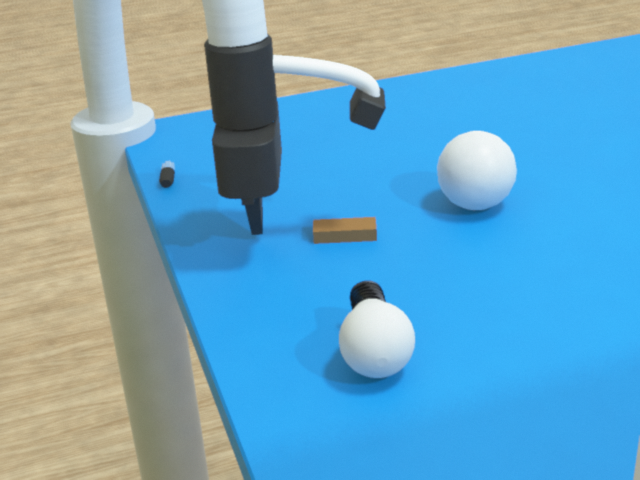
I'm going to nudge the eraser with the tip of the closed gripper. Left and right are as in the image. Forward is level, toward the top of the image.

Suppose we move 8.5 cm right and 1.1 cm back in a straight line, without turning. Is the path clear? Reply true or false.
false
